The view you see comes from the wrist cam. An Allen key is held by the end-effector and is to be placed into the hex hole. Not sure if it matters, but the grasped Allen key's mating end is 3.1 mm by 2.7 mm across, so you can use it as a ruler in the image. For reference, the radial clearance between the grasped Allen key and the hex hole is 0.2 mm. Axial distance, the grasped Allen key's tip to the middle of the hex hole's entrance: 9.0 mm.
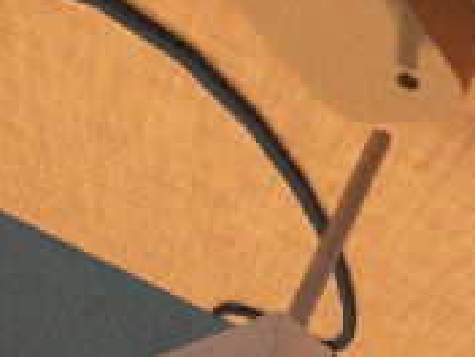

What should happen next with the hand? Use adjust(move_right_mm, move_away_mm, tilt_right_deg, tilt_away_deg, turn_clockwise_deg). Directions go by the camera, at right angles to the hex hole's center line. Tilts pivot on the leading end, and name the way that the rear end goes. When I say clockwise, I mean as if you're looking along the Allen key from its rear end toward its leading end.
adjust(0.1, -0.1, 0, 0, 0)

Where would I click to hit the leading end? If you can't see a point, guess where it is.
(382, 134)

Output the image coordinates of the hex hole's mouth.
(407, 82)

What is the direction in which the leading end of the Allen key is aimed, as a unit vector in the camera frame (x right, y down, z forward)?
[0.37, -0.87, 0.31]

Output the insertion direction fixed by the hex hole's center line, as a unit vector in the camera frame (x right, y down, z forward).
[0.37, -0.87, 0.31]

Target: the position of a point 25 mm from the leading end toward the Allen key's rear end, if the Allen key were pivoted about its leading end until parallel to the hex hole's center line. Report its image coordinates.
(308, 295)

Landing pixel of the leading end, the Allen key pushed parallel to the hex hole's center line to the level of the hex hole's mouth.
(407, 82)
